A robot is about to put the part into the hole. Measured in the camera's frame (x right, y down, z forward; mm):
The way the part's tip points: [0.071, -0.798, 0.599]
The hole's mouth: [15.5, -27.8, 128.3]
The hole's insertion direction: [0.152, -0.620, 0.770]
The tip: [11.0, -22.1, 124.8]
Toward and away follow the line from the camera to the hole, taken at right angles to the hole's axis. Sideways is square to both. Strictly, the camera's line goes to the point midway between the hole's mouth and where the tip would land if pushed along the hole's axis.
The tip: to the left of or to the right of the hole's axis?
Left
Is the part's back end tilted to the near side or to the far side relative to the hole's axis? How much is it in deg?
14 deg to the far side
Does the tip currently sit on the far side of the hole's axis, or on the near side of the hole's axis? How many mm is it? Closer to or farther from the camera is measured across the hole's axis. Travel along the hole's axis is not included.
2.5 mm to the far side
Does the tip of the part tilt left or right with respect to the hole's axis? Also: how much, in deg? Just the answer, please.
5 deg left
